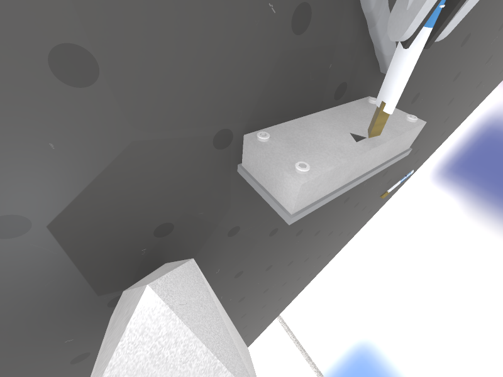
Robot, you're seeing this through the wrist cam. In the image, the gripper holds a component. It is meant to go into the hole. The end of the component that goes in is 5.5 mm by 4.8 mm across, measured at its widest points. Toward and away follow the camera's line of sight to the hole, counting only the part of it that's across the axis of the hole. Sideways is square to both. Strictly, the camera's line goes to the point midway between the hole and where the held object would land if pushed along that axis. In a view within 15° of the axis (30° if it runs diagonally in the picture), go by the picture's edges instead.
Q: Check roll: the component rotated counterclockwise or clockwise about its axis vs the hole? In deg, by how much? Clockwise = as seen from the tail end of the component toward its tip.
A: Unclear from this view: somewhere between 42.0° clockwise and 8.0° clockwise. A closer look or another angle would help.

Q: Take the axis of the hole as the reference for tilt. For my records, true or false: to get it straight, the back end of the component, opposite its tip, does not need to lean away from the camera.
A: False

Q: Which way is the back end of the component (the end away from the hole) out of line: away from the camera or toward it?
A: Toward it

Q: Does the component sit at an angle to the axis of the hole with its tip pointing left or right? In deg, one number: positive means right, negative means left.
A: 3.6

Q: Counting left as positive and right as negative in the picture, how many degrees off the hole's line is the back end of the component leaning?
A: 3.6°

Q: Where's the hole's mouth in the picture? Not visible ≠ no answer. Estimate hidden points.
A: [357, 137]

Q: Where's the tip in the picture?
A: [371, 134]

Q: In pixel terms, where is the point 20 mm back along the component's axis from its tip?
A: [391, 88]

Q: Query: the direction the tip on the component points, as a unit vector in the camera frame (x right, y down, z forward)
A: [0.05, 0.63, 0.77]

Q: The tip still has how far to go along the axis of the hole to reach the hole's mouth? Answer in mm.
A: 2 mm

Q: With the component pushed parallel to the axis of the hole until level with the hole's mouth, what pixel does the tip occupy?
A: [369, 138]
